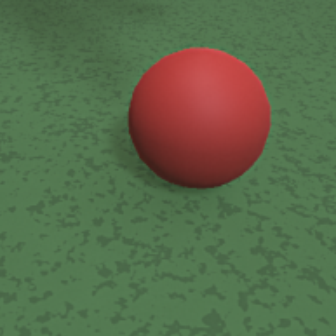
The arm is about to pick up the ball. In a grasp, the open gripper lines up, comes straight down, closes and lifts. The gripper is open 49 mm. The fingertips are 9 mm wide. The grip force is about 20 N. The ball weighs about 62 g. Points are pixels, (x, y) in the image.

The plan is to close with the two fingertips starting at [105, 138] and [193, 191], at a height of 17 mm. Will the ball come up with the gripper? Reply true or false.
false
